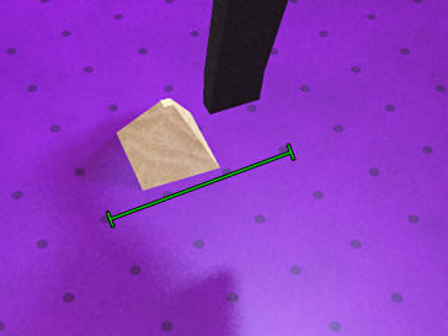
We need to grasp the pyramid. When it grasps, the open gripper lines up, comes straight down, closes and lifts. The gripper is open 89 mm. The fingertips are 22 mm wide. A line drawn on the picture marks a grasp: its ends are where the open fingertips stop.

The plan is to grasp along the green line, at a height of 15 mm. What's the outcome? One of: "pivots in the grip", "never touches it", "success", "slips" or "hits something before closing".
never touches it
